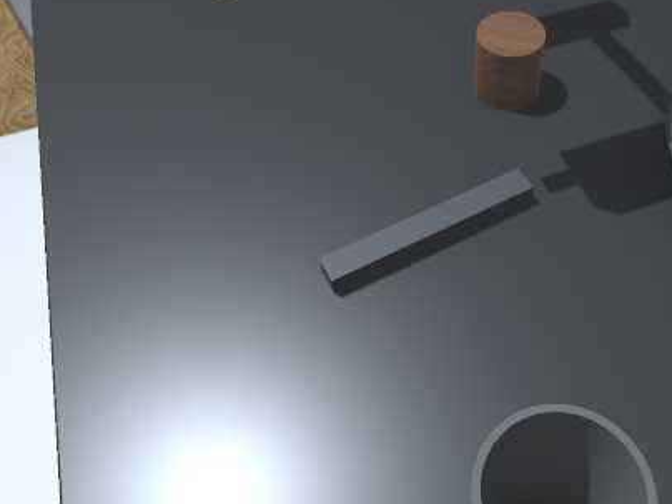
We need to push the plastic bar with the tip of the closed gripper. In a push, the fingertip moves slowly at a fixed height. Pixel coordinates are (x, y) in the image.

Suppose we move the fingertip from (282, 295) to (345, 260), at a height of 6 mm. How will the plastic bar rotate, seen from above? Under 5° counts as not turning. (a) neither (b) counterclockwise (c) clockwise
a
